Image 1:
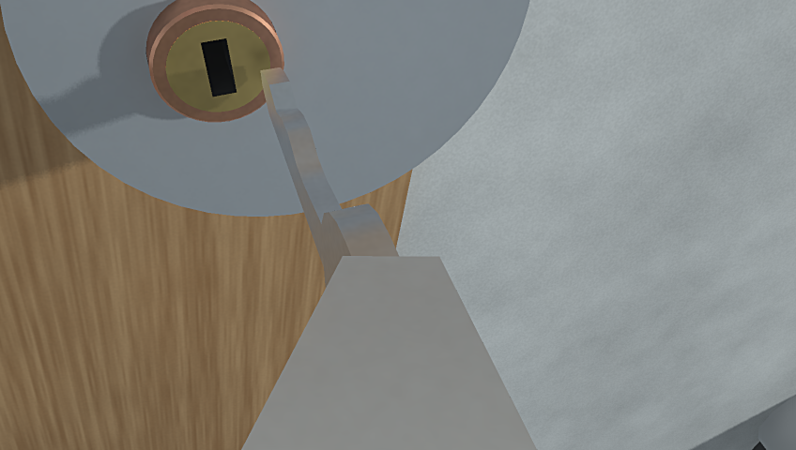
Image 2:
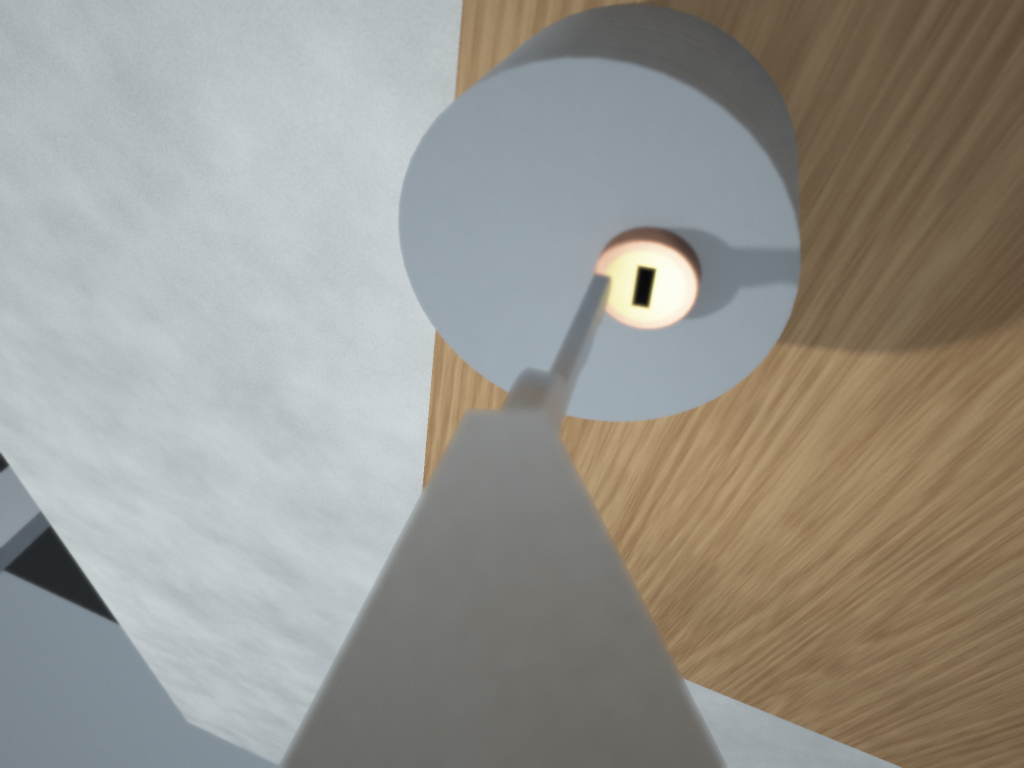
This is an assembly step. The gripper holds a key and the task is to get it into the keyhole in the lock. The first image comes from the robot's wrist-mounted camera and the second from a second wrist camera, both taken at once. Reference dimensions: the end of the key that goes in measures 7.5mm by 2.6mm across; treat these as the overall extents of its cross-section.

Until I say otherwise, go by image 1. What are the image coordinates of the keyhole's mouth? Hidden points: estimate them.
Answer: [219, 68]
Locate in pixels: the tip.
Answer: [271, 76]
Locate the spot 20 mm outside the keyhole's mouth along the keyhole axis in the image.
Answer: [247, 158]
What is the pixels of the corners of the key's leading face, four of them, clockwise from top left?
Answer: [260, 70], [279, 67], [281, 81], [262, 84]
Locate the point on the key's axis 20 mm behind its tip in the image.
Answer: [308, 173]
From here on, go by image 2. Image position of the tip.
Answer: [604, 285]
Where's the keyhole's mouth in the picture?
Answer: [643, 287]
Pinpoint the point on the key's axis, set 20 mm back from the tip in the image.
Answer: [574, 356]
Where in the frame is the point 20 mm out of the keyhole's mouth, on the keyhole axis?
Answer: [620, 362]
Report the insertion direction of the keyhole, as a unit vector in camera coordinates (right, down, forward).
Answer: [0.32, -0.65, 0.69]
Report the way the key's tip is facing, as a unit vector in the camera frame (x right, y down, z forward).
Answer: [0.32, -0.62, 0.72]
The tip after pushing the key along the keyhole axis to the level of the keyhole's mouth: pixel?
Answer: [607, 276]
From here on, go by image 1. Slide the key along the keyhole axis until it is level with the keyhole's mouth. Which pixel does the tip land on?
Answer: [266, 65]
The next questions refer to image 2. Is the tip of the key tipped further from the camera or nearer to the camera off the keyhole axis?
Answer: further
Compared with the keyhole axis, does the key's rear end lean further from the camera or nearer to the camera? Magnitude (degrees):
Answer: nearer, 3 degrees
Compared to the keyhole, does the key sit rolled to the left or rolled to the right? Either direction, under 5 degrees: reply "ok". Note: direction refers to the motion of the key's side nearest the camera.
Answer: ok
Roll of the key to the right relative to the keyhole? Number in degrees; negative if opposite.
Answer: 1
